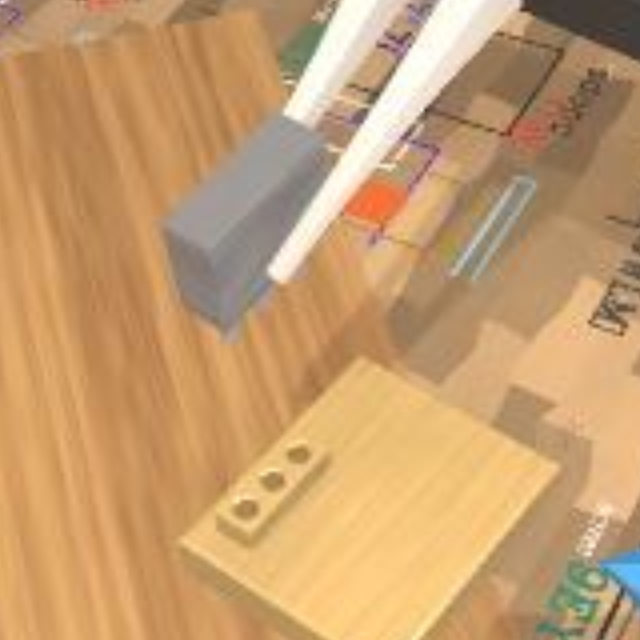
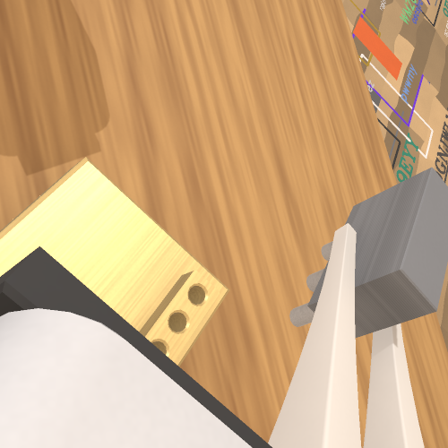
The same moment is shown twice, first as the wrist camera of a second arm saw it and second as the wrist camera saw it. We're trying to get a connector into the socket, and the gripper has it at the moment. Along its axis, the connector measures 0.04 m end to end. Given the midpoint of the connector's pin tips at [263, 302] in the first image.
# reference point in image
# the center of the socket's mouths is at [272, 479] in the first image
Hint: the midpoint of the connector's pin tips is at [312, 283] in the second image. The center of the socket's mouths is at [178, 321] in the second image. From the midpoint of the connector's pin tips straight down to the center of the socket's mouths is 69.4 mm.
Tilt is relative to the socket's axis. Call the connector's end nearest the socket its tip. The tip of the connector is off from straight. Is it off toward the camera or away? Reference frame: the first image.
away
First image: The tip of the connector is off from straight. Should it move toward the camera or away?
toward
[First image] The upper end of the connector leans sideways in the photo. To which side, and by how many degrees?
Left, 4°
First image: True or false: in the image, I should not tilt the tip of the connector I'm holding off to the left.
False
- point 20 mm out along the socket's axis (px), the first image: [270, 435]
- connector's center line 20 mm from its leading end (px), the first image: [254, 244]
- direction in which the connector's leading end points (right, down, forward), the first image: [0.11, 0.43, 0.90]
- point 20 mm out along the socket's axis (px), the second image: [211, 312]
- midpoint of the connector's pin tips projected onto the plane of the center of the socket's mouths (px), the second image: [178, 322]
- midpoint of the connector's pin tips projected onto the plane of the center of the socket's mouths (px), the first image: [272, 479]
